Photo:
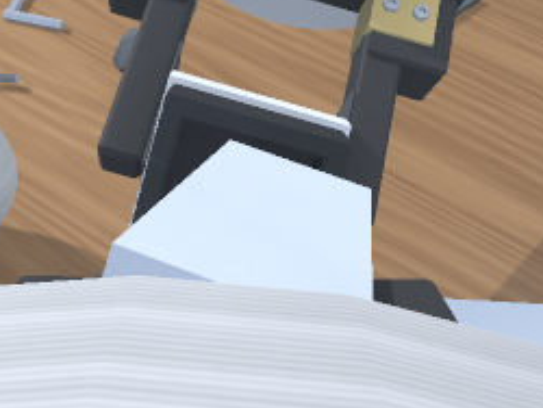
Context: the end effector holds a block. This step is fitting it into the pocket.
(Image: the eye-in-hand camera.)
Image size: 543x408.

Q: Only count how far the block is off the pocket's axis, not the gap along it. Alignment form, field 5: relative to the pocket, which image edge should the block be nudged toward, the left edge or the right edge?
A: Left edge
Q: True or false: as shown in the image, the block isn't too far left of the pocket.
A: True
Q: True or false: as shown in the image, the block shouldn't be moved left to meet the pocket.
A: False
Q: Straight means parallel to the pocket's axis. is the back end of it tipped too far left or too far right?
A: left
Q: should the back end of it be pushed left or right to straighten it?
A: right
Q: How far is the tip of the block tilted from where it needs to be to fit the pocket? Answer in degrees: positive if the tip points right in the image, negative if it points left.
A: +9°
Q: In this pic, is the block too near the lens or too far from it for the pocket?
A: Too far
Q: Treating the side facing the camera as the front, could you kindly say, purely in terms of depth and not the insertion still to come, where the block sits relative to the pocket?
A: Behind it
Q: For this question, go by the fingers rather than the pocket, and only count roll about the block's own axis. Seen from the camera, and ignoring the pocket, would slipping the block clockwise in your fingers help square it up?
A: No
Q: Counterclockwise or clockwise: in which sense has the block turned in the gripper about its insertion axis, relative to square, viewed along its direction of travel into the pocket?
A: Clockwise
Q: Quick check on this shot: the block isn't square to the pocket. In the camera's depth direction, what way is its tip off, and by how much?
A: Away from the camera, 2°
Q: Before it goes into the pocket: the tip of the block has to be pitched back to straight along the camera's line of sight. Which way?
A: Toward the lens
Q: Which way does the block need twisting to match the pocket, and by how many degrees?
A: Counterclockwise, 2°
